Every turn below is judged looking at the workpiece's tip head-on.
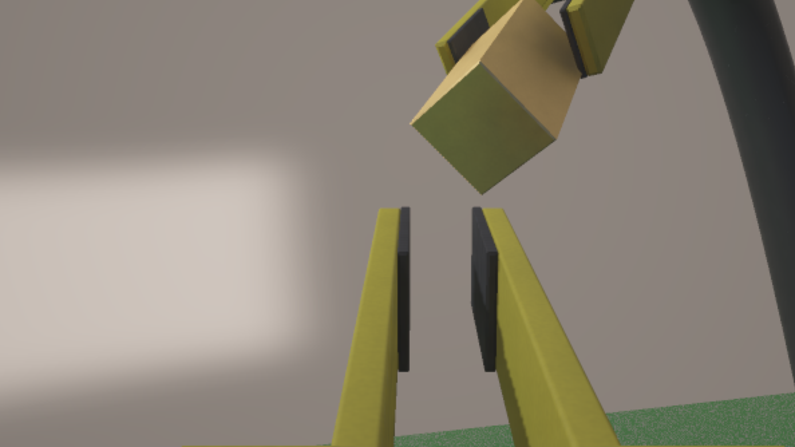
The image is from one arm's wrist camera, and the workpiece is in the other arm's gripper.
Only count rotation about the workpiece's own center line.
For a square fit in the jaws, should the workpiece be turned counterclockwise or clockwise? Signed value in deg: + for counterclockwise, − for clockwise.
-26
